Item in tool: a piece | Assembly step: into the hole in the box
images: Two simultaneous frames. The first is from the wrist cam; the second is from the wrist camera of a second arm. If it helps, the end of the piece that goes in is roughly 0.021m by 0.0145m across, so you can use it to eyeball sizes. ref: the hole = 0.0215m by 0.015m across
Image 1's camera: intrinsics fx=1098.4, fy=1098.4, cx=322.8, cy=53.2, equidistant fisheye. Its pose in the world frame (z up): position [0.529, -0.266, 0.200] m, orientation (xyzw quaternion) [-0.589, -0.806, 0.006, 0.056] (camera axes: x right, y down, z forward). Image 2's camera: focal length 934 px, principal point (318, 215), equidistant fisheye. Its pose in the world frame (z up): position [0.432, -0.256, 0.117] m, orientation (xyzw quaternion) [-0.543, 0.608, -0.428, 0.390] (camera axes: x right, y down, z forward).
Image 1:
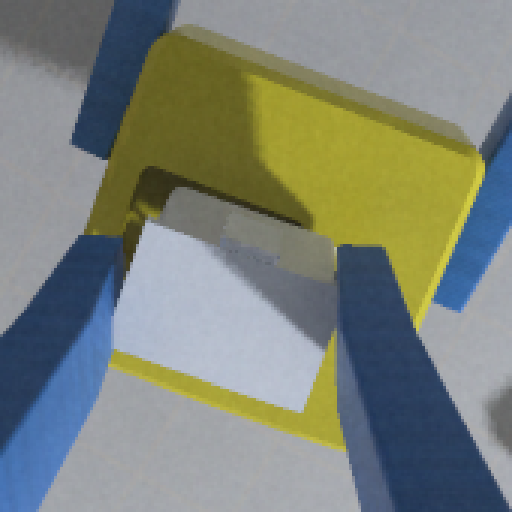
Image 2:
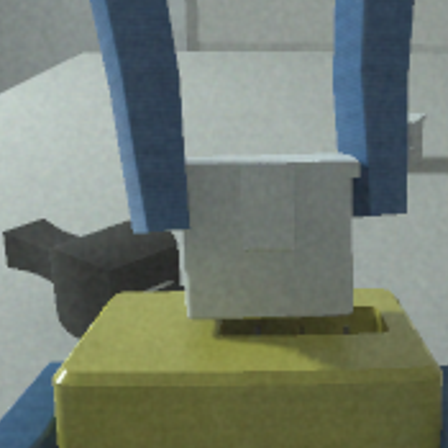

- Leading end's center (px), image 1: (237, 265)
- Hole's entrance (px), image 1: (205, 247)
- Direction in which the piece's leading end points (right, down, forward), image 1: [-0.01, -0.12, 0.99]
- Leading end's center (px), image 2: (269, 305)
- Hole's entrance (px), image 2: (302, 320)
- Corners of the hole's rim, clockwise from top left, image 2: (224, 308), (377, 306), (390, 333), (218, 336)
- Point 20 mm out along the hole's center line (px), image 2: (301, 168)
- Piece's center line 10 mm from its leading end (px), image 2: (267, 230)
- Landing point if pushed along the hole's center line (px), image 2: (269, 321)
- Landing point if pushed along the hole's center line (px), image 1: (238, 260)

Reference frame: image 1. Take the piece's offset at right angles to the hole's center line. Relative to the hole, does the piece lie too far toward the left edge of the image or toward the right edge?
It lies too far toward the right edge.

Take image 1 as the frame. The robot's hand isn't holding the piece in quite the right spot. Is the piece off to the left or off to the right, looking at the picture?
It's off to the right.

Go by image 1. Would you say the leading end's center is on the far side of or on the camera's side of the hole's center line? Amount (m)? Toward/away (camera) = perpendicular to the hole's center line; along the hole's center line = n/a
0.000 m

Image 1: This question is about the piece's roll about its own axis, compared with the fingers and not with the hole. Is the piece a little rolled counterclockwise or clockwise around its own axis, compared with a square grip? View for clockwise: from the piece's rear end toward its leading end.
Clockwise

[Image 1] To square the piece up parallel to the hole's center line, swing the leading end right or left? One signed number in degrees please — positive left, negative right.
-0.6
